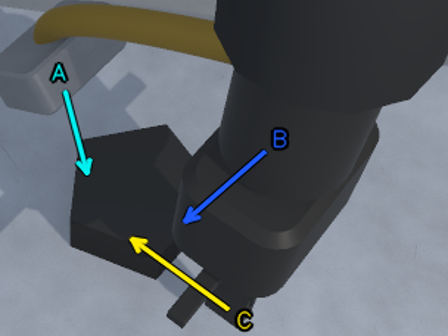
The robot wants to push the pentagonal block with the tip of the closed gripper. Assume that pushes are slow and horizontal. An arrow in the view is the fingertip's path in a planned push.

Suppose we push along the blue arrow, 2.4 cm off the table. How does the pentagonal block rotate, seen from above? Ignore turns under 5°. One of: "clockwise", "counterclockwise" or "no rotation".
clockwise
